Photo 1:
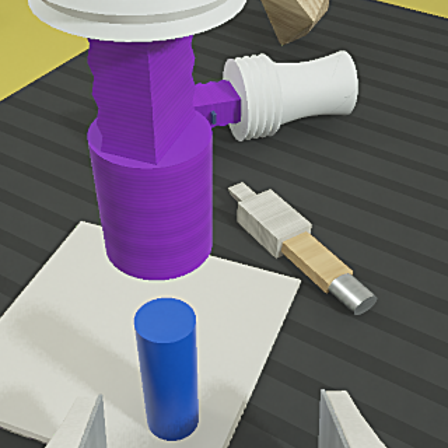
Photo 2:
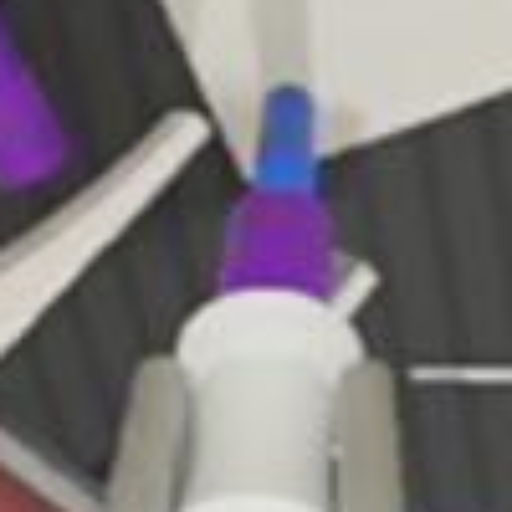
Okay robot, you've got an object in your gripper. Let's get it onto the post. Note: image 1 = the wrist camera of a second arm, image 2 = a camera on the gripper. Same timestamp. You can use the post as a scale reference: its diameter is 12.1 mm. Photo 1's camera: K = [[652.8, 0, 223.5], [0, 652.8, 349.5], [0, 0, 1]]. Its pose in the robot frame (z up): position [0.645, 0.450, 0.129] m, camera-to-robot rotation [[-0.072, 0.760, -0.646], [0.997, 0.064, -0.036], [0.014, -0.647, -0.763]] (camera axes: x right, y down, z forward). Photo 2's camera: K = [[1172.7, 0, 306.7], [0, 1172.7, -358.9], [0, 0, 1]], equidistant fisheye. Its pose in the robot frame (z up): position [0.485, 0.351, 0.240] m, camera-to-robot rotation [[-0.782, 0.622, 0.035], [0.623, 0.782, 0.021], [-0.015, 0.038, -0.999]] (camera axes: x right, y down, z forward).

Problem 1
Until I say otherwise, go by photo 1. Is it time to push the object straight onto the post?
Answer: Yes. It's lined up and straight, so slide it straight on.
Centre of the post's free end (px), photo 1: (165, 319)
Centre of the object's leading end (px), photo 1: (159, 245)
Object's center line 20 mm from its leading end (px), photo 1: (150, 141)
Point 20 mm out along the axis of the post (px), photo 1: (158, 239)
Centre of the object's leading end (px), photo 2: (279, 228)
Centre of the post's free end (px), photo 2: (283, 179)
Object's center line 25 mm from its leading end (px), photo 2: (274, 305)
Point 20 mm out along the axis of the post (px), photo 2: (279, 231)
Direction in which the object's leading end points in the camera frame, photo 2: [0.01, -0.04, 1.00]
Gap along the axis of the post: 19 mm
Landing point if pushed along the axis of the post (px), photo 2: (283, 179)
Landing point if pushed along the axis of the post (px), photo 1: (165, 319)

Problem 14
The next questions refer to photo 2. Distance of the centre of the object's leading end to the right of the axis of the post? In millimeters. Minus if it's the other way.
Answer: 0
